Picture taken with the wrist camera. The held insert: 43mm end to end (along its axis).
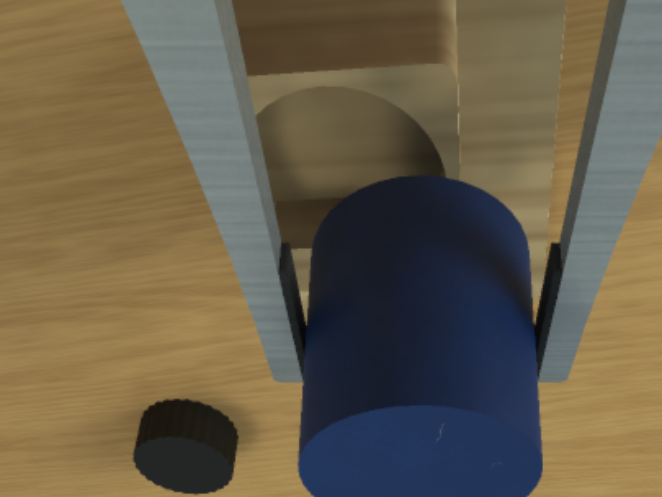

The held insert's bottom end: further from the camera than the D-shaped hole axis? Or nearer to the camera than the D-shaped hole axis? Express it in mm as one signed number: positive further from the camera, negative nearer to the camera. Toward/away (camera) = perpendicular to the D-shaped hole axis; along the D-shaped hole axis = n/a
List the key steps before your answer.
Leading end at (420, 266), D-shaped hole at (340, 194)
Gap along the axis ≈ 14.6 mm
Pushed straight in, it lands at (421, 212)
Its miss has a component of 11.6 px further from the camera
Scale that way ≈ 4.73 px/mm
Offset = 11.6 / 4.73 = 2.5 mm
=> 2.5
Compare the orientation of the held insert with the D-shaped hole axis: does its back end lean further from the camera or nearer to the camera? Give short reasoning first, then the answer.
Leading end at (420, 266)
30 mm back along its center line: (420, 407)
If it were straight, that would be at (418, 395)
The difference has a component of 13.0 px further from the camera
At about 4.05 px/mm, that's 13.0 / 4.05 = 3.2 mm
Its back end leans asin(3.2 / 30) = 6° that way, so its leading end points nearer to the camera
=> Further
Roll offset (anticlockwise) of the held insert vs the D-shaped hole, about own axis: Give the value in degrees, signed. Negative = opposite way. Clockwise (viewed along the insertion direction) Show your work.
Across its leading end, its midline runs from (312, 266) to (528, 266)
Matched to the D-shaped hole, that would run from (313, 272) to (528, 261)
So it's rolled about 4° clockwise
=> -4
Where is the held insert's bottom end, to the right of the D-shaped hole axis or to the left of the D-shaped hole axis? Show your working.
Leading end at (420, 266), D-shaped hole at (340, 194)
Gap along the axis ≈ 14.6 mm
Pushed straight in, it lands at (421, 212)
Its miss has a component of 81.0 px to the right
Scale that way ≈ 5.35 px/mm
Offset = 81.0 / 5.35 = 15.1 mm
=> Right
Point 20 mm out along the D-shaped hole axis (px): (334, 270)
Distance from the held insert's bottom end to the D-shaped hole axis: 15.3 mm
